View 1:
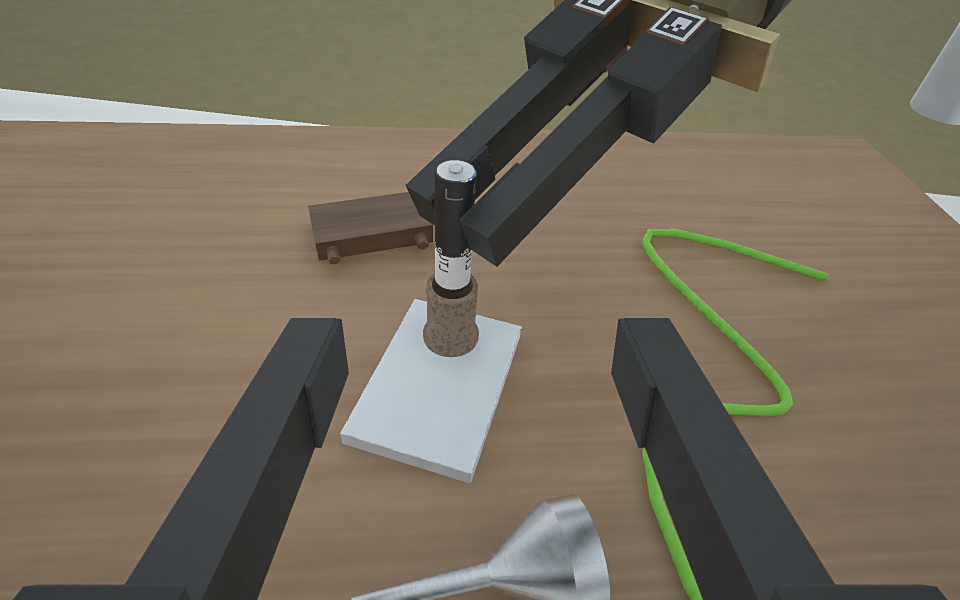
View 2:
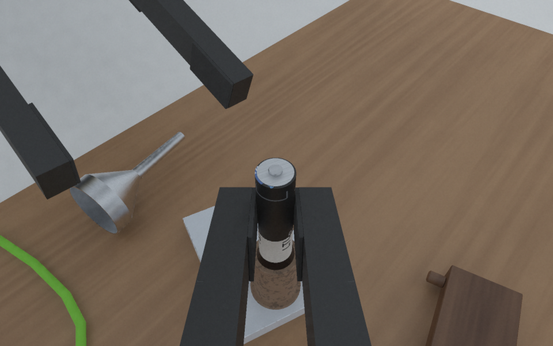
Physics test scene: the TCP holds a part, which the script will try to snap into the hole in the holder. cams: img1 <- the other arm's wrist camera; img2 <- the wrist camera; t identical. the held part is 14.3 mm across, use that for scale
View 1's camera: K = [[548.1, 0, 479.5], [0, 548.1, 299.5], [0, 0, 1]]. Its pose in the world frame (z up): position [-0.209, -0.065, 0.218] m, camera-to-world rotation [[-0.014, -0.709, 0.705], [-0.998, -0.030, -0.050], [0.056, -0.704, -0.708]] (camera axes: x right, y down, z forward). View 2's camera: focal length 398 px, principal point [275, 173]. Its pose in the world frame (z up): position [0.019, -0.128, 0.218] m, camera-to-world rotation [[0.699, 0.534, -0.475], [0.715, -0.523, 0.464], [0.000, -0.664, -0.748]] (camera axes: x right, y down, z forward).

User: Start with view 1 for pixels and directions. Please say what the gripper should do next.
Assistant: It's lined up and straight, so guide it straight in.

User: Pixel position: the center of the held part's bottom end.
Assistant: [452, 277]

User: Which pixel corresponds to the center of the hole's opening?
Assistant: [452, 284]

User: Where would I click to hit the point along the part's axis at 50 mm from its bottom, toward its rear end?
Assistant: [455, 170]

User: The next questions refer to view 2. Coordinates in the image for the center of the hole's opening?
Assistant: [275, 252]

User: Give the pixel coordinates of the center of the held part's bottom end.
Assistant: [275, 248]

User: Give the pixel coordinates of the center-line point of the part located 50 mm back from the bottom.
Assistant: [275, 171]

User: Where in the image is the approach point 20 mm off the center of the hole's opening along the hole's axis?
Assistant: [275, 227]

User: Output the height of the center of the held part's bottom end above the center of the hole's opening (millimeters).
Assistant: 4 mm

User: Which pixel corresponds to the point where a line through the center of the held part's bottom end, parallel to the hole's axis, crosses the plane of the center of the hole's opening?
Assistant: [275, 252]

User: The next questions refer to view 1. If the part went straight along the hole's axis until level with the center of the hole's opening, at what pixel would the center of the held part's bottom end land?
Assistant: [452, 284]
